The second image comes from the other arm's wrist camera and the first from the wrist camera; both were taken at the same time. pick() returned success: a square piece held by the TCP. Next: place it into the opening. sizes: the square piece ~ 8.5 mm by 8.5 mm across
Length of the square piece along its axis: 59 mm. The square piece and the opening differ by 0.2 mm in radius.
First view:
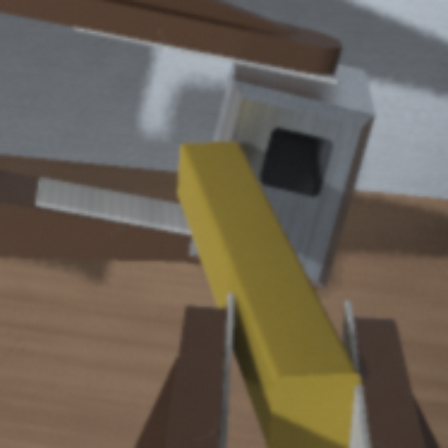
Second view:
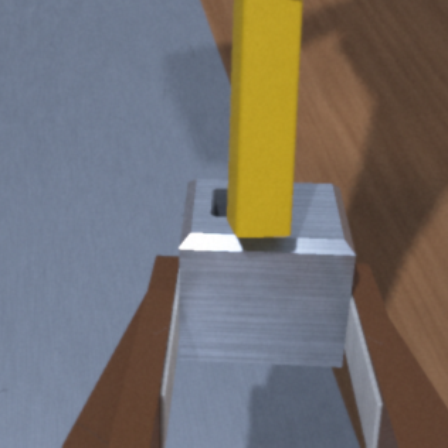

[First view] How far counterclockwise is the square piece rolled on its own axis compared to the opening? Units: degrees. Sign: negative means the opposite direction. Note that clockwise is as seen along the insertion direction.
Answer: +11
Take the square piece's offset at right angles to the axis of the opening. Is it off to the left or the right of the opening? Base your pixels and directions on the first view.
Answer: left
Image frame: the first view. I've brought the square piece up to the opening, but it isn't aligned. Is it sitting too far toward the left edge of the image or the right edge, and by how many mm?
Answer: The left edge, 12.1 mm
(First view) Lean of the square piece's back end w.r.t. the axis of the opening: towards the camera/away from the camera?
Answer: away
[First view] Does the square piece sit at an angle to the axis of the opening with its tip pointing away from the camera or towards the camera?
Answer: towards
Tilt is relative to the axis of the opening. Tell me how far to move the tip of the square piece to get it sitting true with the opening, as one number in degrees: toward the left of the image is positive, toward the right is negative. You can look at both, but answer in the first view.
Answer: -13°
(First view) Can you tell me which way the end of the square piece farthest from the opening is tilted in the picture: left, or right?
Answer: Right
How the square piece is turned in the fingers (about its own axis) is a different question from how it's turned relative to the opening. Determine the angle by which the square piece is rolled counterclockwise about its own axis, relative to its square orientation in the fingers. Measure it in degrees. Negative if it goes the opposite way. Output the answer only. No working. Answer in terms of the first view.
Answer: 0
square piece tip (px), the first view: (208, 170)
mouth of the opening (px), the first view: (296, 162)
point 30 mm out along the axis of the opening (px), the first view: (299, 249)
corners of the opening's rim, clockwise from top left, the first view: (273, 125), (335, 140), (318, 198), (257, 183)
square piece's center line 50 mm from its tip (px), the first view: (292, 363)
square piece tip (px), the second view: (258, 226)
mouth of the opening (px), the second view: (237, 202)
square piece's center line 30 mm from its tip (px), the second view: (266, 31)
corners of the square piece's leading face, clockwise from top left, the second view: (225, 217), (278, 216), (292, 236), (235, 237)
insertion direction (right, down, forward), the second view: [-0.02, 0.91, 0.42]
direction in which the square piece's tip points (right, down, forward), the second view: [-0.02, 0.98, 0.20]
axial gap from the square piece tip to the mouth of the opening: 3.2 mm
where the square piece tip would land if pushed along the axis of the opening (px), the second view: (257, 244)
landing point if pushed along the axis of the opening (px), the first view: (210, 162)
